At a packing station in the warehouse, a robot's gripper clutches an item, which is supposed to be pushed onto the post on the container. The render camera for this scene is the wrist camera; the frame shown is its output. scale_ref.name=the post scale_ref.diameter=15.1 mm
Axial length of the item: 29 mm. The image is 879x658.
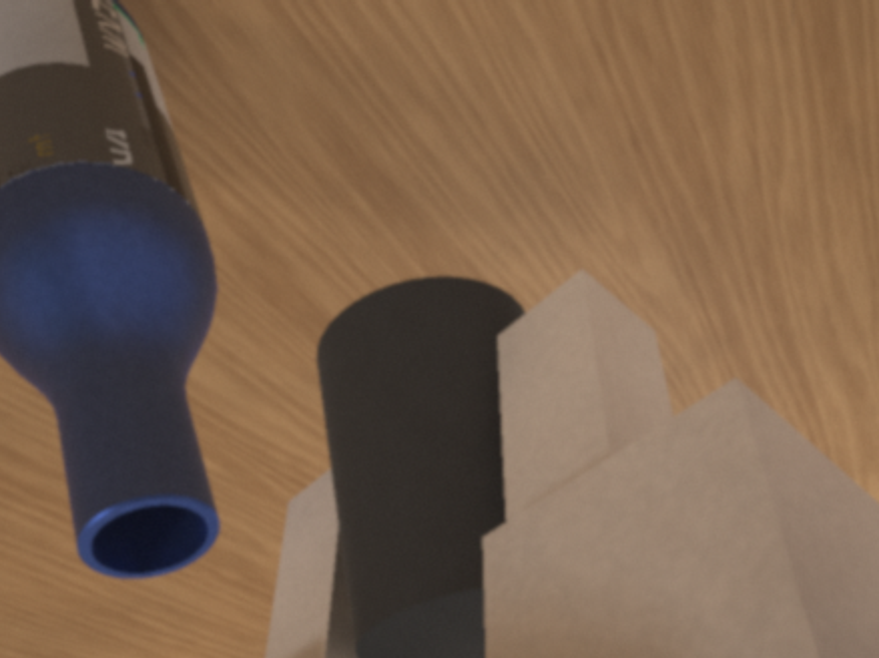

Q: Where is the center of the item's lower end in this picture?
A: (423, 346)
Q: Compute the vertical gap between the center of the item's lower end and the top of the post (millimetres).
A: 2.3
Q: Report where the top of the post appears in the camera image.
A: (151, 540)
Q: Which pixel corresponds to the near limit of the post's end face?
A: (128, 502)
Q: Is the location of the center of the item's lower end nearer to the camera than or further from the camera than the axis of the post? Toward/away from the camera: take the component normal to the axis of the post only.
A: nearer
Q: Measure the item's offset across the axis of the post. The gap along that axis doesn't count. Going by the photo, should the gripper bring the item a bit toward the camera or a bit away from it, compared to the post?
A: A bit away from the camera, 19.8 mm.
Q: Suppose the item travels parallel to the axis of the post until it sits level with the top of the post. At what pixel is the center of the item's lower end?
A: (415, 330)
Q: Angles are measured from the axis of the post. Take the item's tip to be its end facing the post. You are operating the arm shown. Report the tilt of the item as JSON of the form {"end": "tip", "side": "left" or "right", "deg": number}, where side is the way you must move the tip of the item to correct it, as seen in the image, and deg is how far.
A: {"end": "tip", "side": "left", "deg": 10}
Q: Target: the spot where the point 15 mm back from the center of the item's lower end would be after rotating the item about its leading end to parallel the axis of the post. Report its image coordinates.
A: (480, 464)
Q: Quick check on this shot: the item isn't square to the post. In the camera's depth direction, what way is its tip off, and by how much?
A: Toward the camera, 7°
